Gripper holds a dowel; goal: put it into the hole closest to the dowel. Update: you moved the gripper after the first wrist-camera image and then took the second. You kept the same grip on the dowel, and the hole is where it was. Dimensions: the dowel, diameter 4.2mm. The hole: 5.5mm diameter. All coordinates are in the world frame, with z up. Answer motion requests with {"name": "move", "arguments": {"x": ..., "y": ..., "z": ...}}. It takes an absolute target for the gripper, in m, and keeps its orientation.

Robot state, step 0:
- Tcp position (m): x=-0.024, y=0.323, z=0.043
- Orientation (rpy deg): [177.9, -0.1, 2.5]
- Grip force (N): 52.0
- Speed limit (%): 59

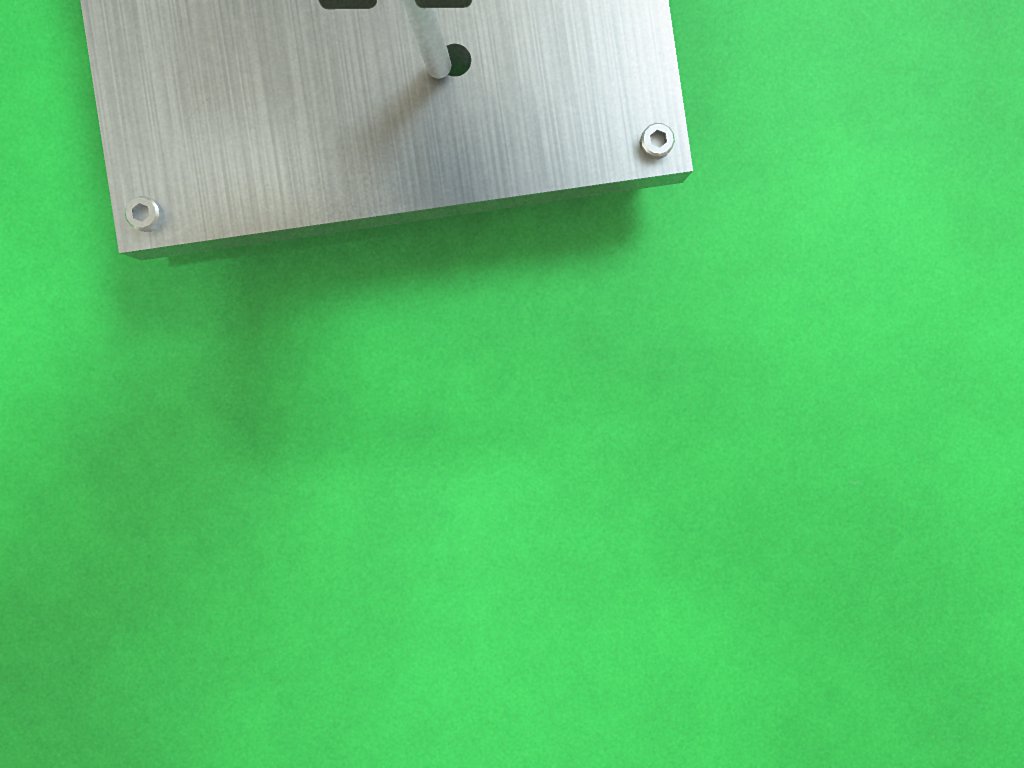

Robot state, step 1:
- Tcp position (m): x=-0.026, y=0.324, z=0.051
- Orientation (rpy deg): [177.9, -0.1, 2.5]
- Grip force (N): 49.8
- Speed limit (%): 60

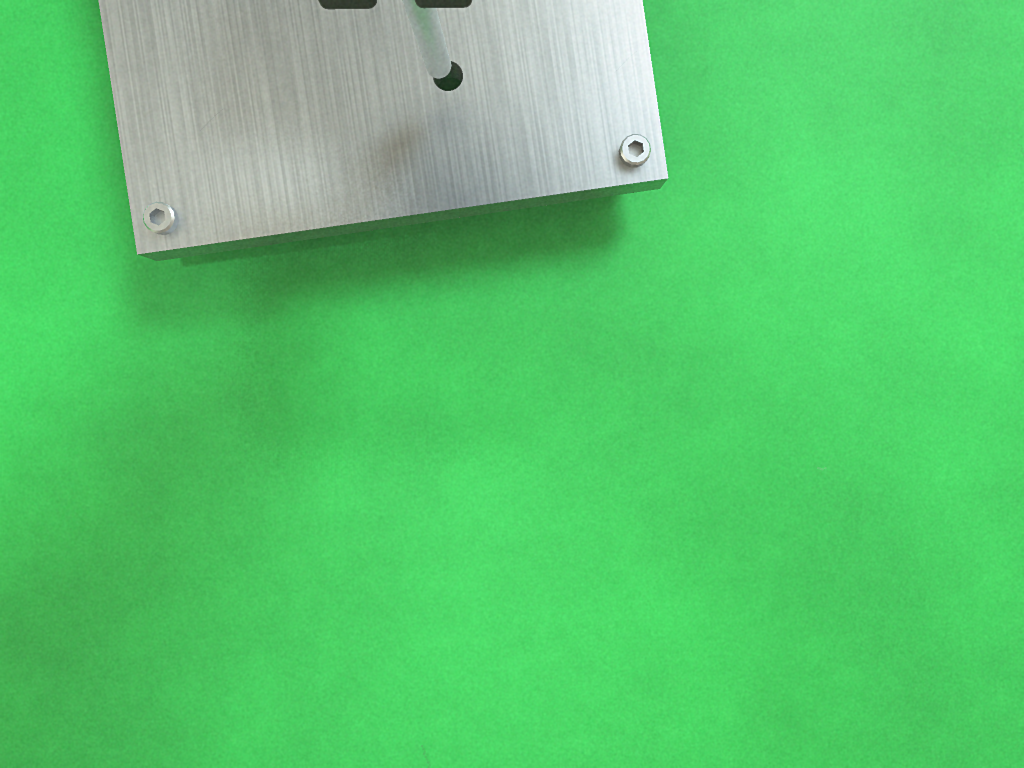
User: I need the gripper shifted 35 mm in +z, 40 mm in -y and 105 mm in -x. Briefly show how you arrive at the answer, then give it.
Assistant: Now at x=-0.026, y=0.324, z=0.051
Move by x=-0.105, y=-0.040, z=0.035
x: -0.026 - 0.105 = -0.131
y: 0.324 - 0.040 = 0.284
z: 0.051 + 0.035 = 0.086
So: {"name": "move", "arguments": {"x": -0.131, "y": 0.284, "z": 0.086}}
